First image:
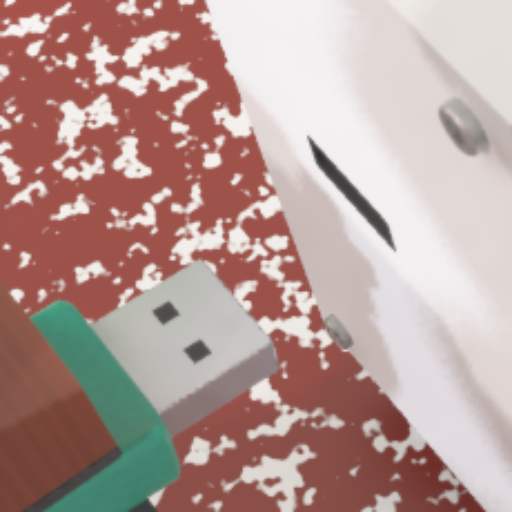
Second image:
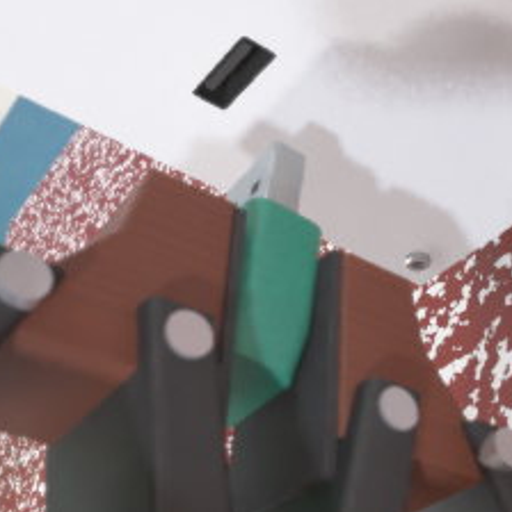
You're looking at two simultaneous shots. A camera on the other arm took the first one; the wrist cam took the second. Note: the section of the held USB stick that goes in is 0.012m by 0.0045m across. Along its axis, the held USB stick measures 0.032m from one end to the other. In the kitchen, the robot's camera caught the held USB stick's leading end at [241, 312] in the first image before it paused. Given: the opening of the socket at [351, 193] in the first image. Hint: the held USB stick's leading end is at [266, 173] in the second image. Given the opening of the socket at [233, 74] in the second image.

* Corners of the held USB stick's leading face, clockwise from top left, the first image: [201, 256], [274, 341], [281, 370], [209, 285]
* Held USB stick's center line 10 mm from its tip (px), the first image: [144, 372]
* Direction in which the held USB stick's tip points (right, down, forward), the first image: [0.78, -0.50, 0.37]
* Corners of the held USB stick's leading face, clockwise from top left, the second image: [276, 138], [308, 155], [257, 206], [227, 190]
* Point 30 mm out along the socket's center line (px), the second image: [211, 262]
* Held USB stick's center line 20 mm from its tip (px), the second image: [241, 301]
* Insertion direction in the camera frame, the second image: [0.02, -0.83, 0.55]
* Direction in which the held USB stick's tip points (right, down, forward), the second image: [0.09, -0.80, 0.59]
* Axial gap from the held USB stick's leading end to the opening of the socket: 13.3 mm
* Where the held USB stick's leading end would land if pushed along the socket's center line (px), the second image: [273, 97]
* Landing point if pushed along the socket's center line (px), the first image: [362, 229]
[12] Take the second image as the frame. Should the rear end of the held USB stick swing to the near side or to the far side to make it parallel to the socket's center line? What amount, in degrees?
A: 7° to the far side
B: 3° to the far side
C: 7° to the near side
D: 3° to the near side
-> B
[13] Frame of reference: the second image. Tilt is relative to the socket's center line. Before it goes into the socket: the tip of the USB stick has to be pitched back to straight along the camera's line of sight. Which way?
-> Toward the lens
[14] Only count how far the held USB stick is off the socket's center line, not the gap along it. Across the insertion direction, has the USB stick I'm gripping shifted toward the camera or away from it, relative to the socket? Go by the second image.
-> It has shifted away from the camera.
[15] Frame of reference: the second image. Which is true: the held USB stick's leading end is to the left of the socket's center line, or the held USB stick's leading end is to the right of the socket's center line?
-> Right
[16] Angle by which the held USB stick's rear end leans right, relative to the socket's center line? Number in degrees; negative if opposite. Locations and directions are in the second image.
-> -5
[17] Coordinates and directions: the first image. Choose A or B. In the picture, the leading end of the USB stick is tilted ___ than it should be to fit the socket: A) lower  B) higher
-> A
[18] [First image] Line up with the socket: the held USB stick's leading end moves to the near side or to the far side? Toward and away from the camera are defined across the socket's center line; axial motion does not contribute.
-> Near side
